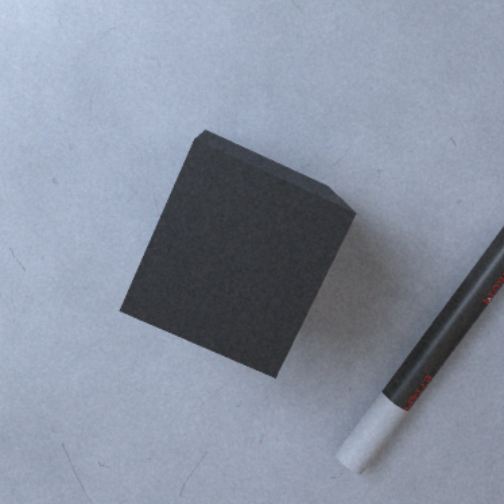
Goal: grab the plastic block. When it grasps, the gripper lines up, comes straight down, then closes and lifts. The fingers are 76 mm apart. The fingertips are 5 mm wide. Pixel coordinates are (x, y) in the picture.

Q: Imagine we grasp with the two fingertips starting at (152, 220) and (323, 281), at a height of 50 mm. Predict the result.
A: It's held firmly, and lifts cleanly.
